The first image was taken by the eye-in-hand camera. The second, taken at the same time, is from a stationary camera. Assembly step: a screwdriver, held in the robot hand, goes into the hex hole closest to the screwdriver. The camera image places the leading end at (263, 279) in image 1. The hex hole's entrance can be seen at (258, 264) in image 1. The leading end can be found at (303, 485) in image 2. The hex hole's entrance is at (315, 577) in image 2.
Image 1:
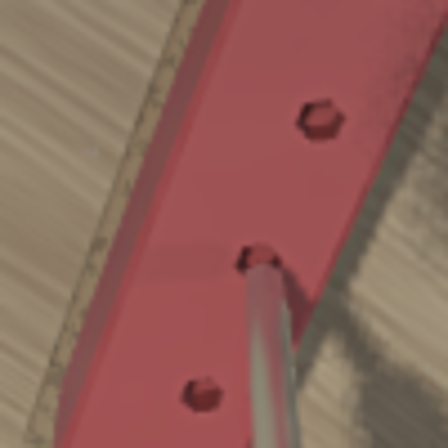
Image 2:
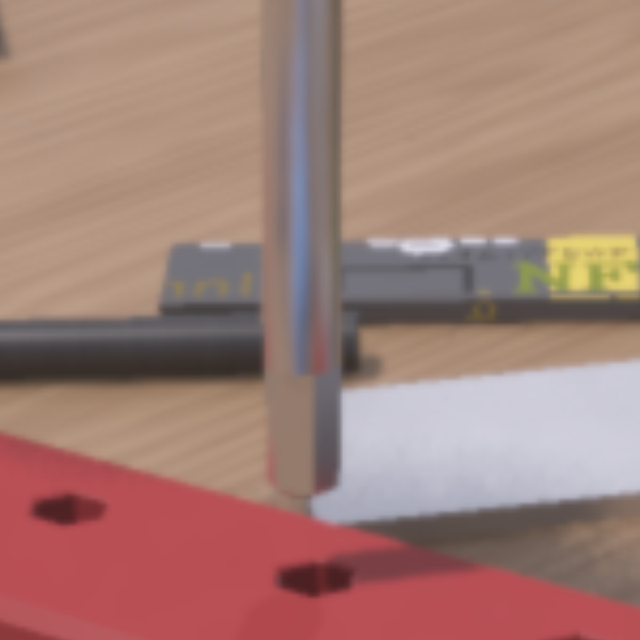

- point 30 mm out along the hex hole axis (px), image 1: (266, 359)
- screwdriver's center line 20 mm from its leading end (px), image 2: (302, 230)
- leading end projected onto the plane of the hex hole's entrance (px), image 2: (303, 574)
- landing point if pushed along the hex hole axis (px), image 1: (261, 258)
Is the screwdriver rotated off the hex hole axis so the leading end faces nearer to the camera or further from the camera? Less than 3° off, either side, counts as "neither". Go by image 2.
neither
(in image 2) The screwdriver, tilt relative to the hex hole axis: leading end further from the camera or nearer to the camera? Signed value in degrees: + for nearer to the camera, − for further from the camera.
0
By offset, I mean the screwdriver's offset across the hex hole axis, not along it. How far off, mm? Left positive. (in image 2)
0.9 mm
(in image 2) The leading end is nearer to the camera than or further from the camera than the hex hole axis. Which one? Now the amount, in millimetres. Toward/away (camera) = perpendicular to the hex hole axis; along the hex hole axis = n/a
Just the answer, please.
0.6 mm further
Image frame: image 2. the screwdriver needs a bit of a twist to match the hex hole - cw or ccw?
cw
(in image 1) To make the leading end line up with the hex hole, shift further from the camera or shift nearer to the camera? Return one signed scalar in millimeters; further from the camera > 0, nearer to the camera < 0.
1.0
